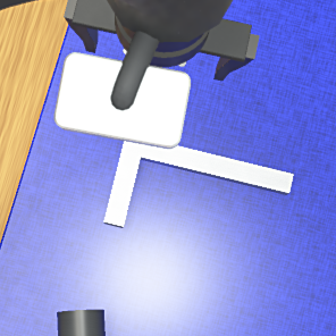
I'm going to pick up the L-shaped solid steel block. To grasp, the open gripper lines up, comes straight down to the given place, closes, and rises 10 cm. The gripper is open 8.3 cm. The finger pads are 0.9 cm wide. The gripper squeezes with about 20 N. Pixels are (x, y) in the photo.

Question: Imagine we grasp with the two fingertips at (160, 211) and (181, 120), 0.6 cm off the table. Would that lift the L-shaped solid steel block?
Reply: Yes.
